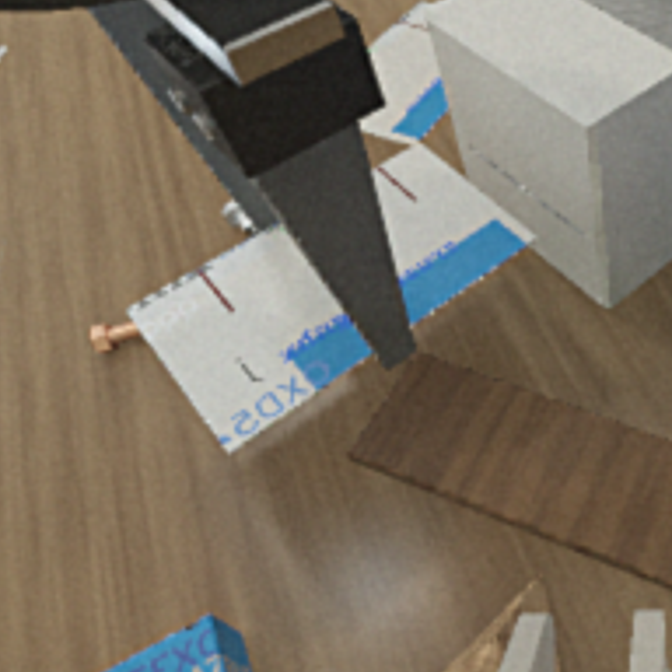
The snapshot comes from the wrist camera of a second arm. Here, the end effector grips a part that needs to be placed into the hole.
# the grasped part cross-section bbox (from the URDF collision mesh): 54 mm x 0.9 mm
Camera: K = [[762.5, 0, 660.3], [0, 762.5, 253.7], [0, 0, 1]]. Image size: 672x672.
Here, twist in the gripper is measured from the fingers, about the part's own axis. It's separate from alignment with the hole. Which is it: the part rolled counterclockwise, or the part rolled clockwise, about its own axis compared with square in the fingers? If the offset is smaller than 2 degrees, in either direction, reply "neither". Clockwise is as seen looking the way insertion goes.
neither
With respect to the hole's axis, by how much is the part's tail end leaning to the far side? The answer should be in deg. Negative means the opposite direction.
0
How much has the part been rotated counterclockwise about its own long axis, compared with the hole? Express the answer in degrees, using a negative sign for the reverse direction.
0
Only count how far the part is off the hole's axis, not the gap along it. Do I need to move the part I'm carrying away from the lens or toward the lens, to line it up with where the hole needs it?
I need to move it away from the lens.
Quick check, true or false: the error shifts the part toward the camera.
True
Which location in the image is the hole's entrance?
(525,189)
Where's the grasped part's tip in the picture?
(475,188)
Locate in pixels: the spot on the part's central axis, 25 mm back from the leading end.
(400,235)
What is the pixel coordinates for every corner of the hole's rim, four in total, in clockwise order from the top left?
(469,145), (585,234), (586,239), (471,150)
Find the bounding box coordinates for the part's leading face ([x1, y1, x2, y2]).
[422, 144, 534, 236]
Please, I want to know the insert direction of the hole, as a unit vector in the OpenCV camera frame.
[0.69, -0.55, 0.47]
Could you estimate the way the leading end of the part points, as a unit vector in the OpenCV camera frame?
[0.69, -0.55, 0.47]
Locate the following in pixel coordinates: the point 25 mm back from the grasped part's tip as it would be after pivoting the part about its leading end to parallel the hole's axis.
(400,235)
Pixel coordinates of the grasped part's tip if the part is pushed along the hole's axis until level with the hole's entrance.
(520,160)
